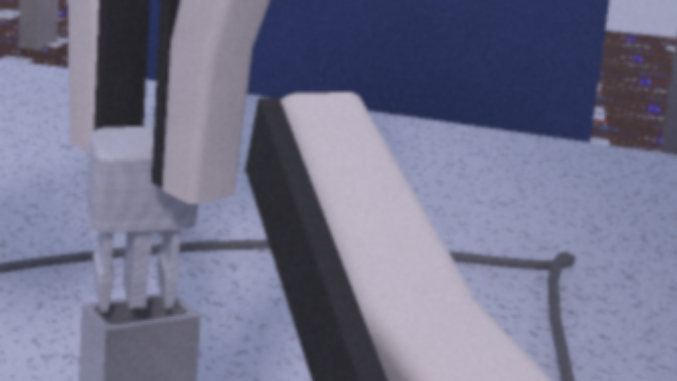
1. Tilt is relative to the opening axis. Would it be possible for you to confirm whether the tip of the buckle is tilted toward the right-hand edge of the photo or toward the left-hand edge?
It is tilted toward the left-hand edge.

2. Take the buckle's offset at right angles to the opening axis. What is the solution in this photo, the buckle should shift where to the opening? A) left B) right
B

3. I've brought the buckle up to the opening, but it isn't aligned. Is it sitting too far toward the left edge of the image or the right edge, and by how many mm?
The left edge, 1.5 mm

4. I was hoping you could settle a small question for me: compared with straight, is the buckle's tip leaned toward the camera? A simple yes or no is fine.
No

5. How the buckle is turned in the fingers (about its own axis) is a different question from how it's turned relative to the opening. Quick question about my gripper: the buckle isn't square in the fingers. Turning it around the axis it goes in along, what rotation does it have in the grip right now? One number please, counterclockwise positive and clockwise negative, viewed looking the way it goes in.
-26°

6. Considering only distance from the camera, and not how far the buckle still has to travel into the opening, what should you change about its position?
Move it closer to the camera

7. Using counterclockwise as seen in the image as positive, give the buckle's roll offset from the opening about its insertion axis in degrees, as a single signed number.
-14

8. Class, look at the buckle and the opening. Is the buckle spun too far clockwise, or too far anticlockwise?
clockwise

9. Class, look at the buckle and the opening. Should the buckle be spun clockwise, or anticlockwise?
anticlockwise
